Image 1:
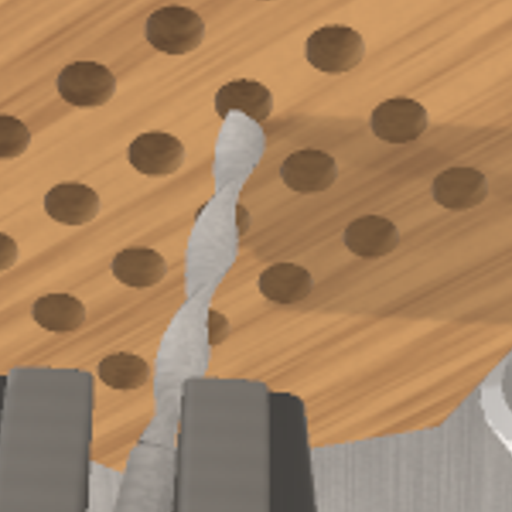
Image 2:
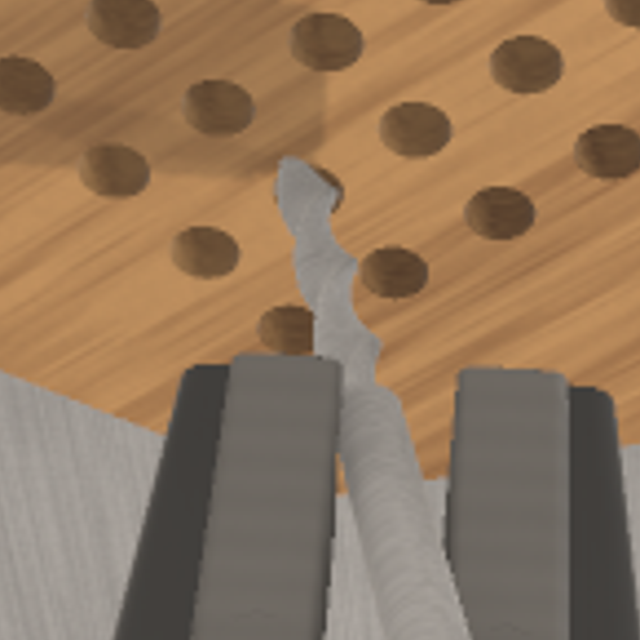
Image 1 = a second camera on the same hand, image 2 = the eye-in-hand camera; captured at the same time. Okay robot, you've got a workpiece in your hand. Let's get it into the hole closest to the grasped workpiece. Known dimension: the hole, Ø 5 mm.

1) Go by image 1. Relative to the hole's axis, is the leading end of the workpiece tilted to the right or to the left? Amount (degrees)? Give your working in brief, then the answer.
Leading end at [246, 123]
30 mm back along its center line: [159, 445]
If it were straight, that would be at [244, 387]
The difference has a component of 85.7 px to the left
At about 13.67 px/mm, that's 85.7 / 13.67 = 6.3 mm
Its back end leans asin(6.3 / 30) = 12° that way, so its leading end points to the right
Final answer: right, 12°
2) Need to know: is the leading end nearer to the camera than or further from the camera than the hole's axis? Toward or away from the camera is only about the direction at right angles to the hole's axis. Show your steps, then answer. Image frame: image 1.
Image 1: leading end at [246, 123], hole at [243, 102]
Image 2: leading end at [302, 177], hole at [307, 192]
Let g be the gap along the axis, d the offset away from image 1's camera, and s the offset to the right in image 1
s ≈ 0.2 mm
In image 1 it looks 1.7 mm out along the axis: 0.62 g + 0.79 d = 1.7
In image 2 it looks -1.0 mm out along the axis: 0.68 g - 0.73 d + 0.1 s = -1.0
Solving: g = 0.4 mm, d = 1.8 mm
Final answer: further
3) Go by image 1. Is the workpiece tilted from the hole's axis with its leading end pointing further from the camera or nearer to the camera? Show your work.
Leading end at [246, 123]
30 mm back along its center line: [159, 445]
If it were straight, that would be at [244, 387]
The difference has a component of 78.3 px further from the camera
At about 9.51 px/mm, that's 78.3 / 9.51 = 8.2 mm
Its back end leans asin(8.2 / 30) = 16° that way, so its leading end points nearer to the camera
Final answer: nearer
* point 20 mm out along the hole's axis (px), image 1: [242, 267]
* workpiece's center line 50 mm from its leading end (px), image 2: [421, 617]
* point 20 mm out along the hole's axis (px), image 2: [281, 413]
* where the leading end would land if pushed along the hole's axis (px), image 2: [303, 172]
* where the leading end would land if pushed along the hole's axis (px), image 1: [246, 119]
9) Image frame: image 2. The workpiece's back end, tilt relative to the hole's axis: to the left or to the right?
right
